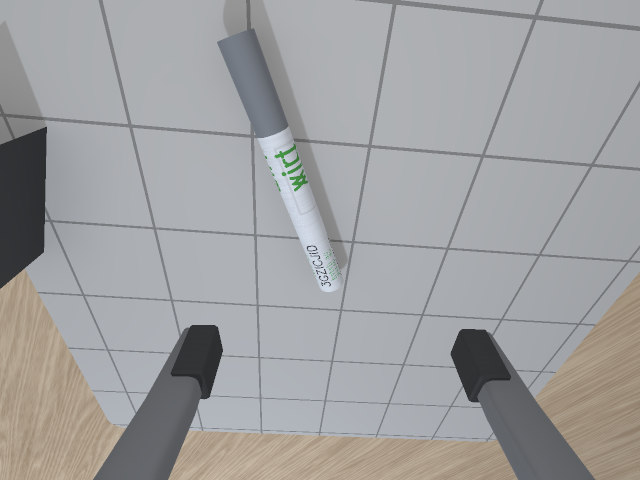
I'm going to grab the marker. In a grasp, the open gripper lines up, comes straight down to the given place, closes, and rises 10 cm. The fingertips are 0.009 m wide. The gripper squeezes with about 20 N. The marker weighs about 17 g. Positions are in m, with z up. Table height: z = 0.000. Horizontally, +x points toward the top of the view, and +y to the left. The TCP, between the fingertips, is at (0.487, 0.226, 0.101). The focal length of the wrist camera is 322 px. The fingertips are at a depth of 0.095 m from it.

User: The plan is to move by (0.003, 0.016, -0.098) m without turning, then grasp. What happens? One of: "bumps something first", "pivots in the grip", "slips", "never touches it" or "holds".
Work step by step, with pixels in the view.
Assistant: Open fingertips: (235, 186) and (363, 189)
Their height above the table: 0.003 m
Way in: clear.
The fingers overlap it by 0.013 m from their tips.
Width at the pads: 0.019 m
Once gripped, the pads press on it head-on.
Weight: about 17 g
Center of mass: (293, 186), 0.004 m horizontally from the middle of where it's gripped
The pads can hold that.
Answer: holds

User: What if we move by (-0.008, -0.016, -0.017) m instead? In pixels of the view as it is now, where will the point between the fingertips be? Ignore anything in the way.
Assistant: (381, 313)

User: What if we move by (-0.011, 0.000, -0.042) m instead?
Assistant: (332, 274)
